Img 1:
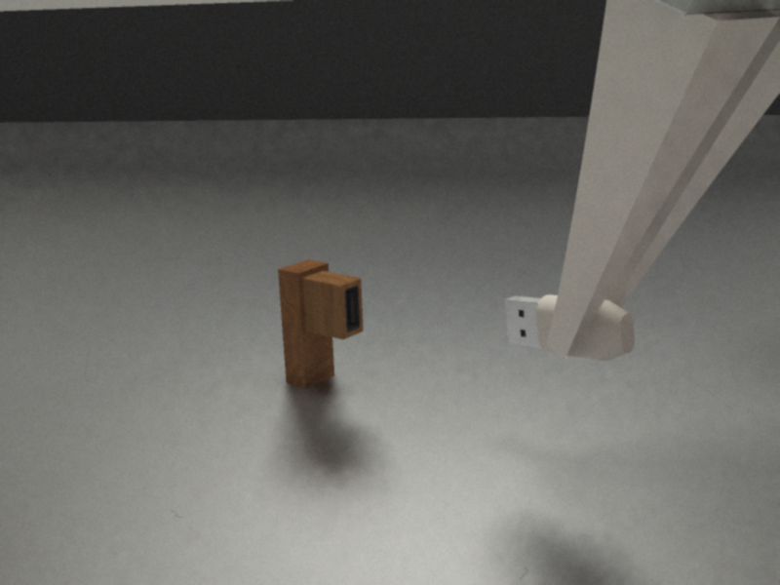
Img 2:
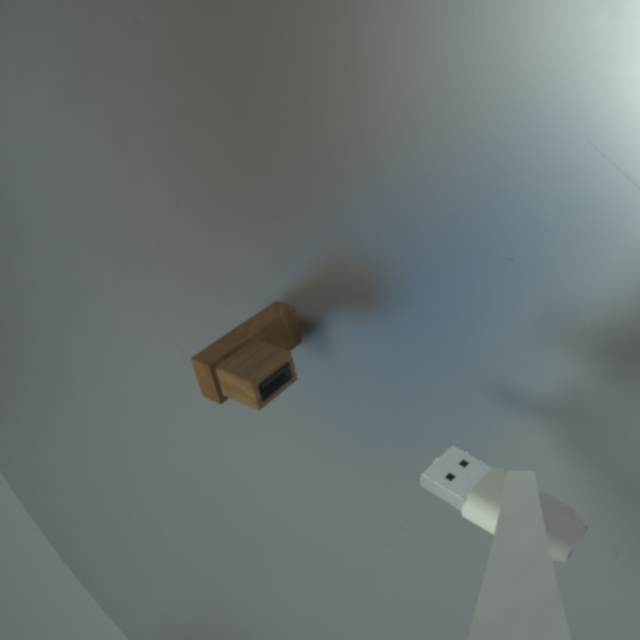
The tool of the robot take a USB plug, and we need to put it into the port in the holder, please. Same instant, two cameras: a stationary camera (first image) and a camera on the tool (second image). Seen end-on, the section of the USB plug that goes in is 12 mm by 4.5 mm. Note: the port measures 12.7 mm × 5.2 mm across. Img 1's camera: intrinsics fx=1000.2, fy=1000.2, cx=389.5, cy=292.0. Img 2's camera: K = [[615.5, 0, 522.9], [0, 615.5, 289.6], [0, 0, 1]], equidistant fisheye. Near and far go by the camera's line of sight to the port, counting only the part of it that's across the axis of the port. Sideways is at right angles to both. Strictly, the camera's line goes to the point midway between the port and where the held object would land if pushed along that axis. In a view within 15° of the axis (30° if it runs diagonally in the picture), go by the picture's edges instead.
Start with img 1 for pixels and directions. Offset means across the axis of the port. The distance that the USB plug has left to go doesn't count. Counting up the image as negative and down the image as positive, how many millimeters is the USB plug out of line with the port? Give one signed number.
-6 mm
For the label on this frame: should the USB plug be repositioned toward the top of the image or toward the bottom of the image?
Bottom
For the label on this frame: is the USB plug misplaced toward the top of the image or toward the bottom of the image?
Top
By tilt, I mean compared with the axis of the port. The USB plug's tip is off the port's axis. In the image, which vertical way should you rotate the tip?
Up
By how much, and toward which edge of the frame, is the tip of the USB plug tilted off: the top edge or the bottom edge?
3° toward the bottom edge
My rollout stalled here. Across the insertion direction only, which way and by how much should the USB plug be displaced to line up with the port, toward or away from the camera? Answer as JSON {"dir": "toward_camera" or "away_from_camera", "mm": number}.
{"dir": "away_from_camera", "mm": 3}
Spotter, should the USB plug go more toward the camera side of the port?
No
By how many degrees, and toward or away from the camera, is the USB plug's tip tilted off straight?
11 degrees, away from the camera.
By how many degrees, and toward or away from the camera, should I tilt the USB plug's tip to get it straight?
11 degrees, toward the camera.
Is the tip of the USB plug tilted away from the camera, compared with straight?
Yes
